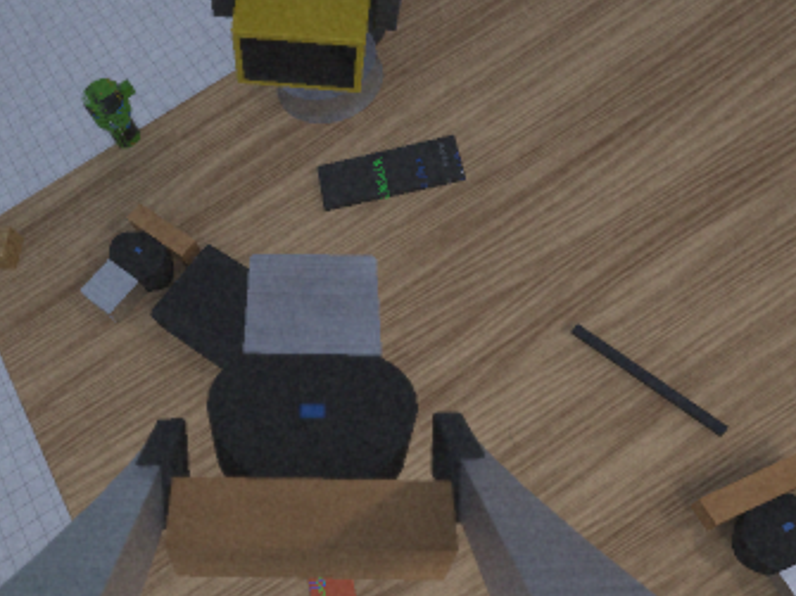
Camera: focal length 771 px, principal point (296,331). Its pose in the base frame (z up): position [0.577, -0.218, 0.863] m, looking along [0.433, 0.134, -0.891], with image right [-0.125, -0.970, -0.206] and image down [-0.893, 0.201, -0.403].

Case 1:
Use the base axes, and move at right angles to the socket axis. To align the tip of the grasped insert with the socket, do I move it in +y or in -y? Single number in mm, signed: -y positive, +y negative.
-8.0

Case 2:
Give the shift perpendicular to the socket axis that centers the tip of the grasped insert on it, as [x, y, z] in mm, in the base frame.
[1.8, 8.0, 5.0]

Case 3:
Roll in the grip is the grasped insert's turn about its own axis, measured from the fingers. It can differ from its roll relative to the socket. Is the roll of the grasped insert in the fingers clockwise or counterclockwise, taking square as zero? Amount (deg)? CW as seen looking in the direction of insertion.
Clockwise, 1 degree

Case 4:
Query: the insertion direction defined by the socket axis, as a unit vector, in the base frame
[0.97, -0.24, 0.04]

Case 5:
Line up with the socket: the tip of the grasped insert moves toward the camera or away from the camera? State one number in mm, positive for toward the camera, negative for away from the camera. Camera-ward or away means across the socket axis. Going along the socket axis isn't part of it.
+2.6

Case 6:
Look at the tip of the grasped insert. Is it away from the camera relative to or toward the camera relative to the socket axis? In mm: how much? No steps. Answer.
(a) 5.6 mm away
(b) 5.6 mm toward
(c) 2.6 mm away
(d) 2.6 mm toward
c

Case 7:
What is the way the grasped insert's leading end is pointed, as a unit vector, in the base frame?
[0.98, -0.11, -0.18]

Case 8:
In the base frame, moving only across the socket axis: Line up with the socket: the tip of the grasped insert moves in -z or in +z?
+z

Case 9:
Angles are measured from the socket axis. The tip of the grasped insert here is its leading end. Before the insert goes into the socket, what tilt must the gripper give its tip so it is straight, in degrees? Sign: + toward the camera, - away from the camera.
+15°

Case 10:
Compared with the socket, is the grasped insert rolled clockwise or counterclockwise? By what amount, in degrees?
0 degrees
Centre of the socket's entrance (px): (298,63)
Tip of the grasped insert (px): (312,274)
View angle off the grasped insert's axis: 51 degrees
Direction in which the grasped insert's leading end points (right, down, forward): [0.02, -0.82, 0.57]
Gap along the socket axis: 54.6 mm
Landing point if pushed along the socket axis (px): (334,75)
